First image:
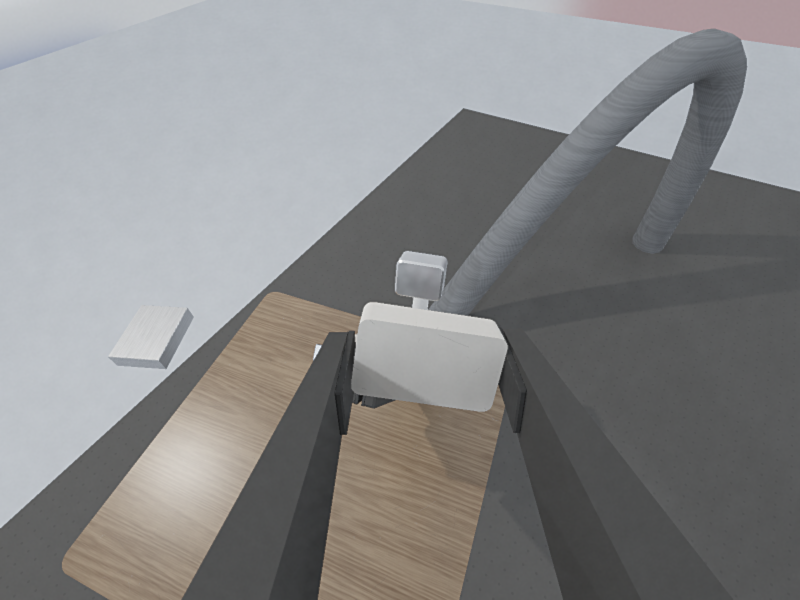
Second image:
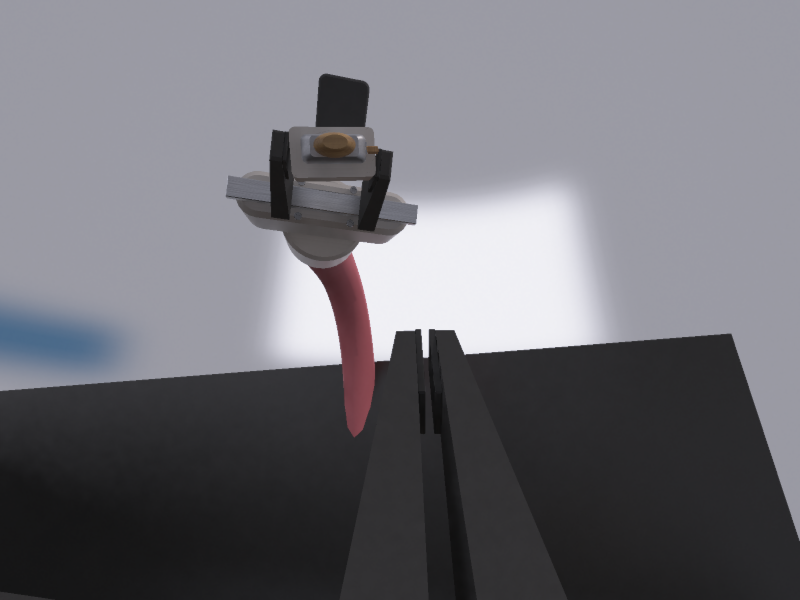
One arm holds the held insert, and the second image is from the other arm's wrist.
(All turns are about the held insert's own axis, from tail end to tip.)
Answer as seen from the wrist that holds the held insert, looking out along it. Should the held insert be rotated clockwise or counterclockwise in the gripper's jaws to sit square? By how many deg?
counterclockwise, 10 degrees
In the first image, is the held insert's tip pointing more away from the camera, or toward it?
away
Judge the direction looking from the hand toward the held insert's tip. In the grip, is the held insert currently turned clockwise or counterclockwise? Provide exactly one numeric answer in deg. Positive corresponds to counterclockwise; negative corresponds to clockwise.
-10
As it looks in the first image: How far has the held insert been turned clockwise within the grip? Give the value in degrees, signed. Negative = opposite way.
+10
